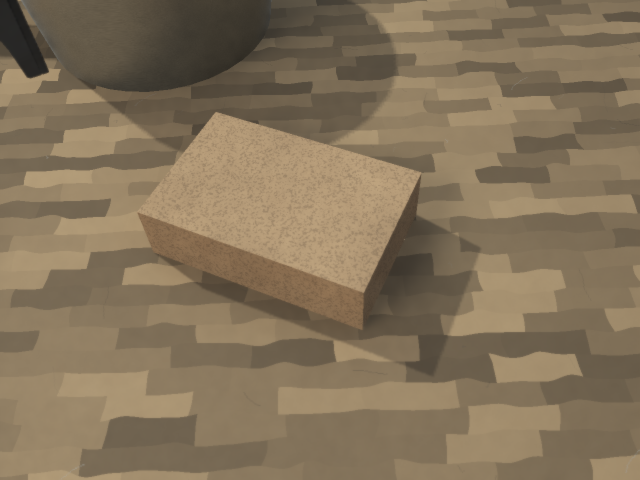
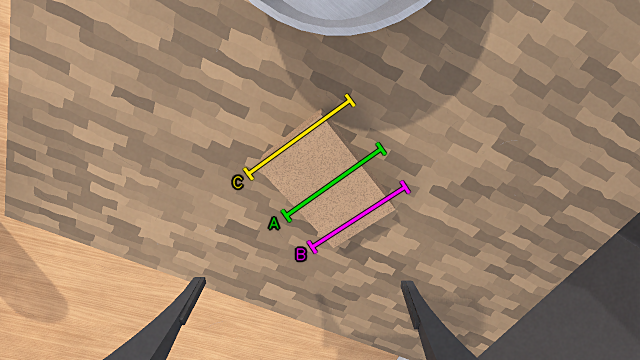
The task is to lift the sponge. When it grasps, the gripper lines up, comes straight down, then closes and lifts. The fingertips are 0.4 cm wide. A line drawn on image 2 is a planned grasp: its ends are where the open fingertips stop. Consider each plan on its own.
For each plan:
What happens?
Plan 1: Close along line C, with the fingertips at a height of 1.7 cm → It's held firmly, and lifts cleanly.
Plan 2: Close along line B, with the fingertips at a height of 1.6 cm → It's held firmly, and lifts cleanly.
